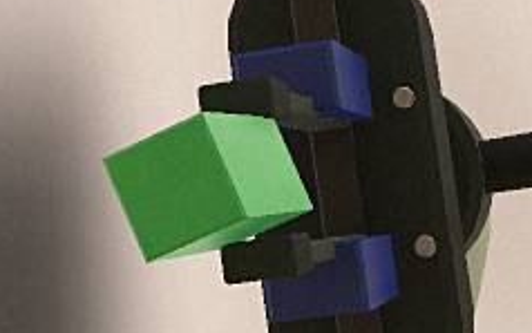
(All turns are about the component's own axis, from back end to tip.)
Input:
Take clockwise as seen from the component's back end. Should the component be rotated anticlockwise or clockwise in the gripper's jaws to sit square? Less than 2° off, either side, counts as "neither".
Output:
Anticlockwise
